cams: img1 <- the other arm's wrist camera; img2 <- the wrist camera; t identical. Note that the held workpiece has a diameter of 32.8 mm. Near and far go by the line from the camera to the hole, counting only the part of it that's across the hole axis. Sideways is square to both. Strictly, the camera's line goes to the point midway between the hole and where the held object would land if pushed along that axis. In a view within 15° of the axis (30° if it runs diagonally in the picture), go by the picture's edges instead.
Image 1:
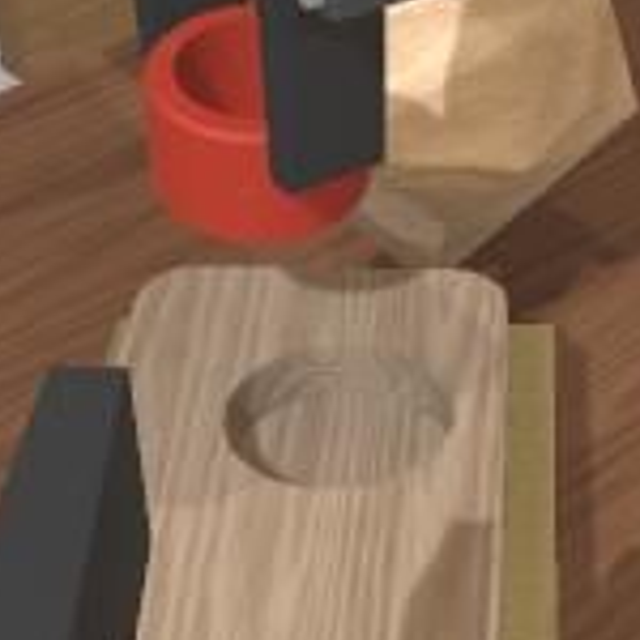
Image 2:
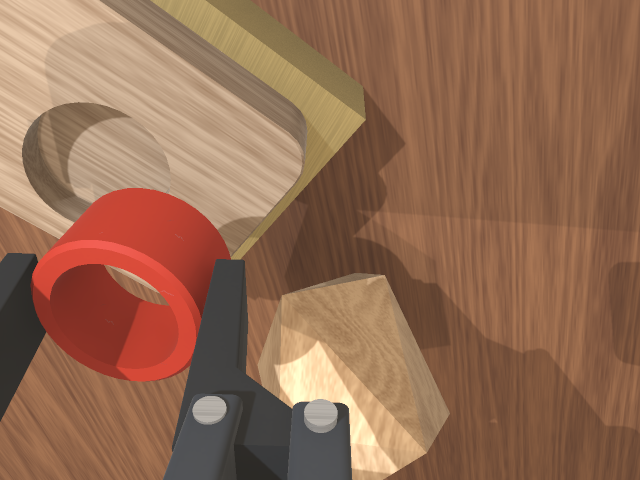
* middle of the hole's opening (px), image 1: (339, 413)
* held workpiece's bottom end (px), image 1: (262, 169)
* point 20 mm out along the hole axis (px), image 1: (333, 307)
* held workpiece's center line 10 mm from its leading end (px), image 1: (260, 117)
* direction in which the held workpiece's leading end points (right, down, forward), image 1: [-0.07, 0.71, 0.70]
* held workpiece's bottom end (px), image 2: (155, 258)
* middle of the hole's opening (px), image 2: (97, 170)
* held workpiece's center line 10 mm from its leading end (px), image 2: (135, 287)
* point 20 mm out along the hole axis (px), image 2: (70, 216)
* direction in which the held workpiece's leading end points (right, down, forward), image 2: [0.18, -0.54, 0.82]
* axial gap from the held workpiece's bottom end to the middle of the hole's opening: 32.8 mm
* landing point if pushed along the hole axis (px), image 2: (184, 177)
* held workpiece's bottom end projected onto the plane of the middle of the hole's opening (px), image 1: (276, 343)
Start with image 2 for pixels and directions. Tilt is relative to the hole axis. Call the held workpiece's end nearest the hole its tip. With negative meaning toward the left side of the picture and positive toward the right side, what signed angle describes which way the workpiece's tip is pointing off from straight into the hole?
+9°
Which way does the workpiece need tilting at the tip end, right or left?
Left
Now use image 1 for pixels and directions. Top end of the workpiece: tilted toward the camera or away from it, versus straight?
Toward
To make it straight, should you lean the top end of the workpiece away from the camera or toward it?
away
